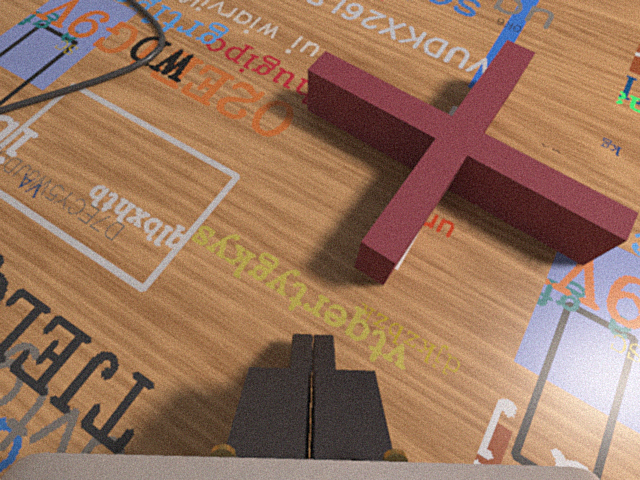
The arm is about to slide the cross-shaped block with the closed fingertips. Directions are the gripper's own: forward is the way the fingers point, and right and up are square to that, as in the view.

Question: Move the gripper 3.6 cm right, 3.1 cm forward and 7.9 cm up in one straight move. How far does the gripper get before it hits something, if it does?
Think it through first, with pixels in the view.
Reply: Path of the gripper's tip: (312, 347) to (412, 128)
Height above the table: 0.7 cm to 3.4 cm
After 3.3 cm, a finger hits the cross-shaped block at (369, 254).
Answer: About 3.3 cm

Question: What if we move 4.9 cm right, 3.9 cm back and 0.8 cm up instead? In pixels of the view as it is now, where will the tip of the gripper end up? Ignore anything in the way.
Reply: (490, 402)
